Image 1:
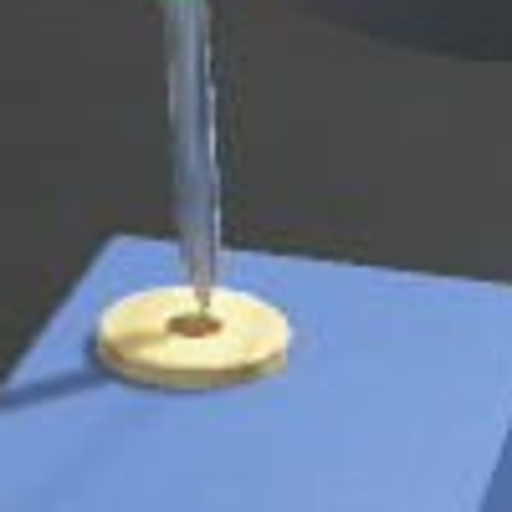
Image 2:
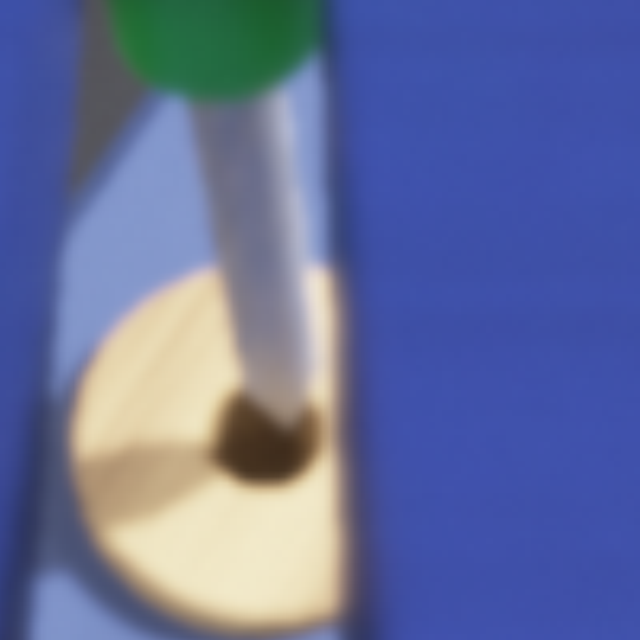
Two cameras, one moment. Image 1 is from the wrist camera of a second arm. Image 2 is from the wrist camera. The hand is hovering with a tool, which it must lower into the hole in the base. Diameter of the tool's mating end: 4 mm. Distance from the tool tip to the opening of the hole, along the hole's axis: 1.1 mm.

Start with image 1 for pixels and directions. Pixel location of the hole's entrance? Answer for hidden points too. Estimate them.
(193, 324)
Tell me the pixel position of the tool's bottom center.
(204, 312)
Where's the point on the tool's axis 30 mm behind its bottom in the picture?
(184, 15)
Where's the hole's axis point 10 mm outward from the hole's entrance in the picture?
(195, 228)
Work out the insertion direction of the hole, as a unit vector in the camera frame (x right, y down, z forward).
[-0.03, 0.88, 0.47]
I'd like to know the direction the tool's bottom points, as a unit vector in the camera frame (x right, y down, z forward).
[0.06, 0.88, 0.46]
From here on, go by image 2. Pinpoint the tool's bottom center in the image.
(288, 422)
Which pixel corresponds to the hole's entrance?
(264, 432)
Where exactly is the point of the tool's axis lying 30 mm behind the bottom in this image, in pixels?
(232, 78)
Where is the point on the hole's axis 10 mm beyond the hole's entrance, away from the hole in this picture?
(265, 339)
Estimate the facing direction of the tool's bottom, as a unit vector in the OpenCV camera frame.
[0.08, 0.59, 0.81]
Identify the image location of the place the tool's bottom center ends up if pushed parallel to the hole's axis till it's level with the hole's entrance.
(288, 432)
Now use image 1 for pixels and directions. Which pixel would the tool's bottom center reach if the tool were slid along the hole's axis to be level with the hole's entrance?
(204, 323)
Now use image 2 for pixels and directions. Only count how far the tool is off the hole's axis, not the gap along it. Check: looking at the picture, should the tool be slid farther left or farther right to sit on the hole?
Farther left
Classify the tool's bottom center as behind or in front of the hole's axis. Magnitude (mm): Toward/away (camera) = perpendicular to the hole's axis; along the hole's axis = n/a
0.0 mm
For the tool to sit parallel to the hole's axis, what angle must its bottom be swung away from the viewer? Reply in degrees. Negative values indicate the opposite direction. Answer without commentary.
2
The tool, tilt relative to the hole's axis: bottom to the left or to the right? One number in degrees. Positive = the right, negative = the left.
5
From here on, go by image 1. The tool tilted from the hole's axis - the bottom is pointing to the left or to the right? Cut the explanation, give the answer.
right
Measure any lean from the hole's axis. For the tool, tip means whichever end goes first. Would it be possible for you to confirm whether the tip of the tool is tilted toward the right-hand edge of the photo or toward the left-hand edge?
It is tilted toward the right-hand edge.
